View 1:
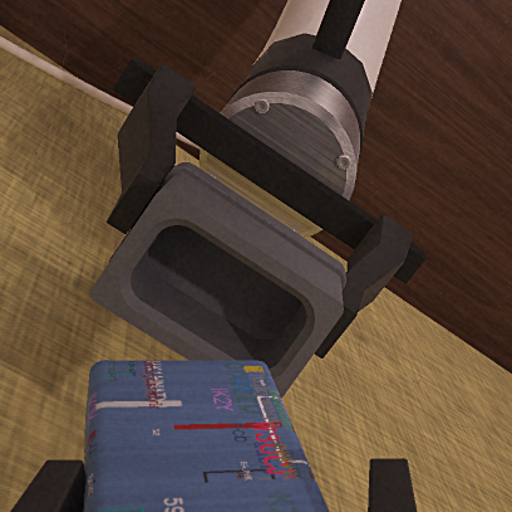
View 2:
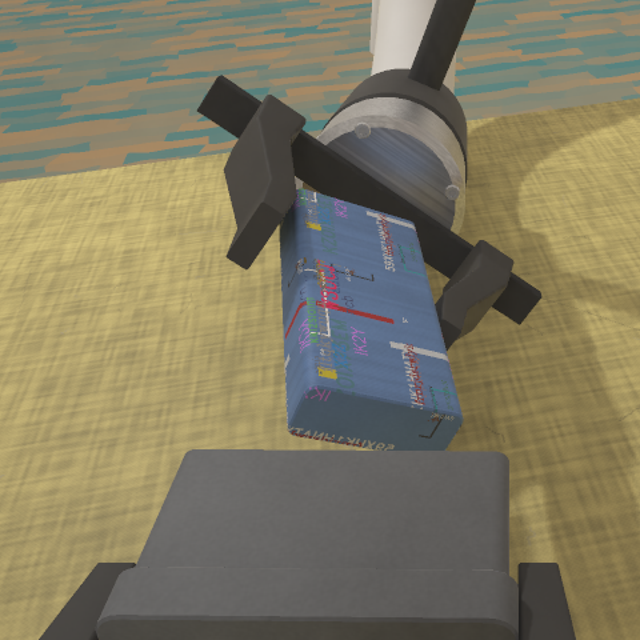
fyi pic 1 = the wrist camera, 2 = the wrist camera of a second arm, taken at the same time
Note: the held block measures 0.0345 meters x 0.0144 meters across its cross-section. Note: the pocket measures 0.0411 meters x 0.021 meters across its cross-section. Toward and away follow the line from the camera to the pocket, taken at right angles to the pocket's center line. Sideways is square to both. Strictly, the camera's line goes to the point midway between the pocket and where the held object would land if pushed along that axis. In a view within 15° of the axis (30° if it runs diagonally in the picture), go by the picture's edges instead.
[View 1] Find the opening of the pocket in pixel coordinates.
[218, 301]
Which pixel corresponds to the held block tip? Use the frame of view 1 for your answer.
[179, 393]
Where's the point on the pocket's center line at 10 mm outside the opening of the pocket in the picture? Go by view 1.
[213, 316]
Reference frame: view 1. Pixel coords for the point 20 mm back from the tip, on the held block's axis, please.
[189, 446]
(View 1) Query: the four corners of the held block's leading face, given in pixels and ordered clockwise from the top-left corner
[92, 361], [267, 361], [259, 422], [86, 426]
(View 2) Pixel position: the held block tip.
[377, 426]
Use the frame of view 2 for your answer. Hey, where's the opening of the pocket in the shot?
[354, 519]
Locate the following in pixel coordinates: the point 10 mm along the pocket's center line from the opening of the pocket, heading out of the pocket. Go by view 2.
[363, 475]
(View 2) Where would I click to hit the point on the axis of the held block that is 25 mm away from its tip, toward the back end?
[365, 345]
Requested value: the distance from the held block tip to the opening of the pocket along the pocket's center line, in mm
33
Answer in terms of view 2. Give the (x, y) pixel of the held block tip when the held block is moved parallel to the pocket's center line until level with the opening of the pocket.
[352, 555]
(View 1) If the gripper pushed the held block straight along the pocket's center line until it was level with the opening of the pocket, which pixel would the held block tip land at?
[201, 334]
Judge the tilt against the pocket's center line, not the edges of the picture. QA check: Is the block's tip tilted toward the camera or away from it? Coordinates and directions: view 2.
The tip is tilted 1.7° away from the camera.
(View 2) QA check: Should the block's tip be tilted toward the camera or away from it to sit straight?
The tip should be tilted 1.7° toward the camera.
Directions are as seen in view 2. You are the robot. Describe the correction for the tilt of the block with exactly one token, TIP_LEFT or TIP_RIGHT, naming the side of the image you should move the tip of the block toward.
TIP_LEFT
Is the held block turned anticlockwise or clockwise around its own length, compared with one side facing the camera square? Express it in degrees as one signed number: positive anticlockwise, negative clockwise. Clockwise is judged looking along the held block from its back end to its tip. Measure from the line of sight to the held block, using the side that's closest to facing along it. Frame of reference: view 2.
28.4
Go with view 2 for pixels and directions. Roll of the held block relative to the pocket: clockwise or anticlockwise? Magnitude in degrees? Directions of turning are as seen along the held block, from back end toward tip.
27.3° anticlockwise
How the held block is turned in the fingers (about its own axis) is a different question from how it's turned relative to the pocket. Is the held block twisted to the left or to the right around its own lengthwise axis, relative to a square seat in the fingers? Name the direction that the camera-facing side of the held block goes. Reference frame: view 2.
Left
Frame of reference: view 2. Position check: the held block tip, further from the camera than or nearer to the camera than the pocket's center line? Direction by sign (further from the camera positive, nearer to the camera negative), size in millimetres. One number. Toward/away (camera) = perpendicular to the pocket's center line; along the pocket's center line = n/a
9
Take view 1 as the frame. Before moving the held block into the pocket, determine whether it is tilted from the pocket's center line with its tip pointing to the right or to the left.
Left
